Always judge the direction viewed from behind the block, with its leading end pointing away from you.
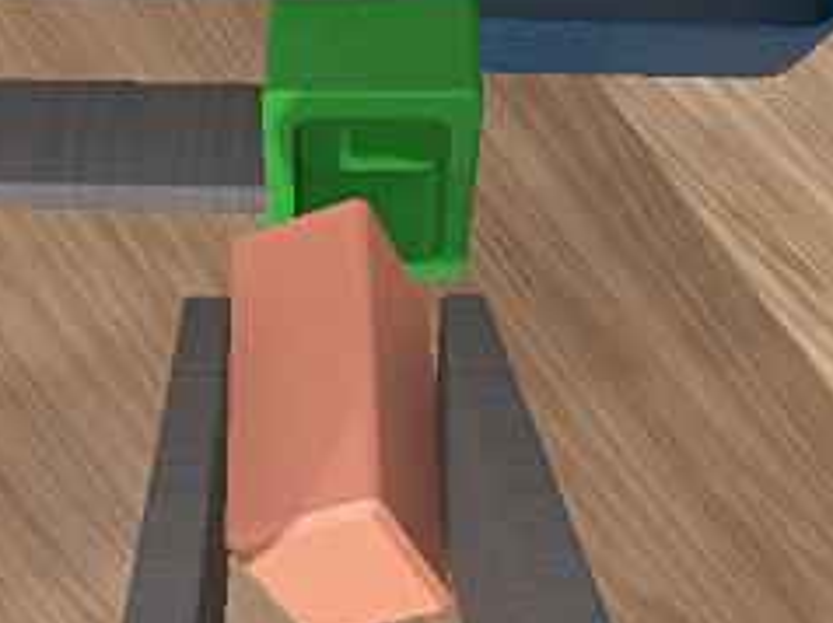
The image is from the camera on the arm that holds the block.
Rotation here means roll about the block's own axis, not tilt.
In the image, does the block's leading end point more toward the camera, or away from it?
away
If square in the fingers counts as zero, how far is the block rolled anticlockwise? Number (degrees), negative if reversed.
25
